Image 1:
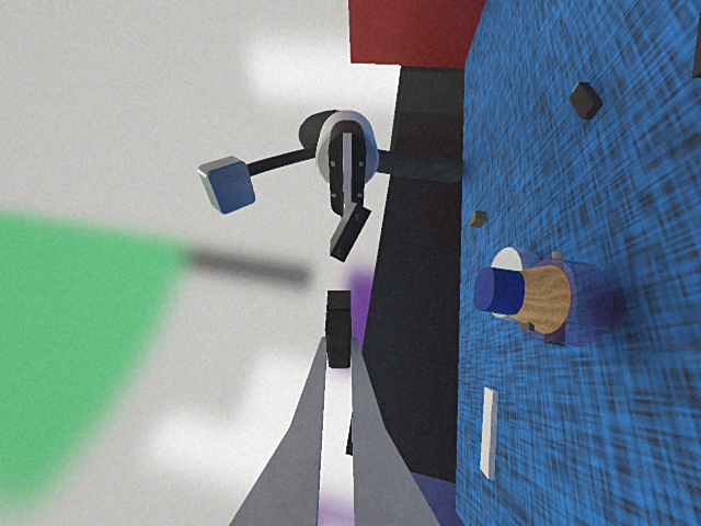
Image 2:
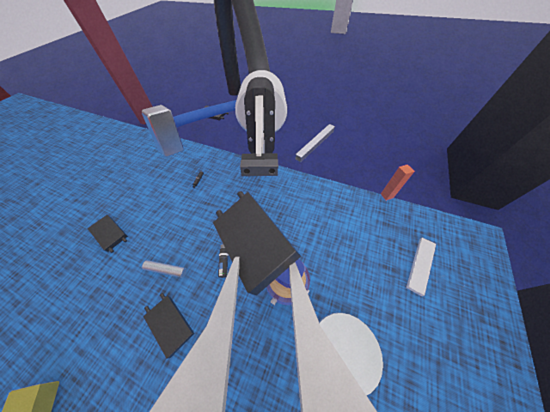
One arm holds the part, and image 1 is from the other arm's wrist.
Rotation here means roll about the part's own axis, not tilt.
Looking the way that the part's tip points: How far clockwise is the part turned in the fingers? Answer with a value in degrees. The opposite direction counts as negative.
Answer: -29
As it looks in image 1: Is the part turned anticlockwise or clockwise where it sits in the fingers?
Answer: Clockwise
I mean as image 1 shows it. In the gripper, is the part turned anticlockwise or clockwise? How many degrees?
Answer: Clockwise, 29 degrees
